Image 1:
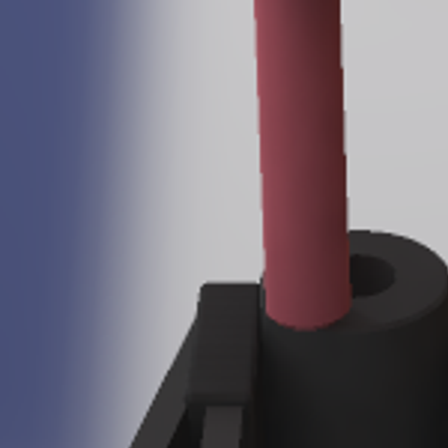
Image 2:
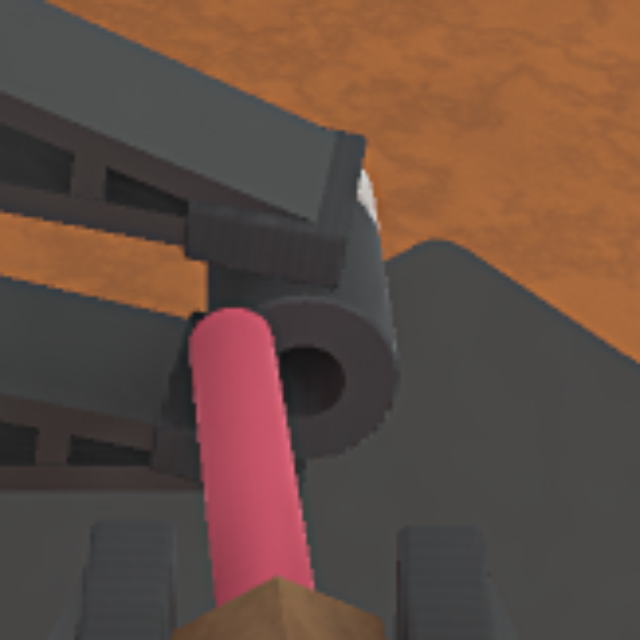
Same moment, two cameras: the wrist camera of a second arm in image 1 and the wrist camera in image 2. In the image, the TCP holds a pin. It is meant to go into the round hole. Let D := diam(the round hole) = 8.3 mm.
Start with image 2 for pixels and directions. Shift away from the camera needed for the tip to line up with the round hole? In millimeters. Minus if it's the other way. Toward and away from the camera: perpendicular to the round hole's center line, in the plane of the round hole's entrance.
6
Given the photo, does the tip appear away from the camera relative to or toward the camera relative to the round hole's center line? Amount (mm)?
Toward, 6 mm
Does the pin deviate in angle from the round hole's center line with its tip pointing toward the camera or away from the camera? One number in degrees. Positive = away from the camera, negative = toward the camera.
0
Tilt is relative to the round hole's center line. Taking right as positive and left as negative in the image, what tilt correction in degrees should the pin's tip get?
4°
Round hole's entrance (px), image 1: (355, 275)
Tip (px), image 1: (308, 312)
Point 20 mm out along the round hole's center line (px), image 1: (350, 86)
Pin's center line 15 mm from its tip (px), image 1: (303, 159)
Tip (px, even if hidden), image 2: (230, 340)
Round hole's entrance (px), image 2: (303, 381)
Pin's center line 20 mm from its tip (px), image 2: (248, 475)
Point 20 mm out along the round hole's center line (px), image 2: (313, 520)
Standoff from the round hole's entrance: 1 mm
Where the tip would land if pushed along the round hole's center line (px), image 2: (230, 335)
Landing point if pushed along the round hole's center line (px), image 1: (308, 320)
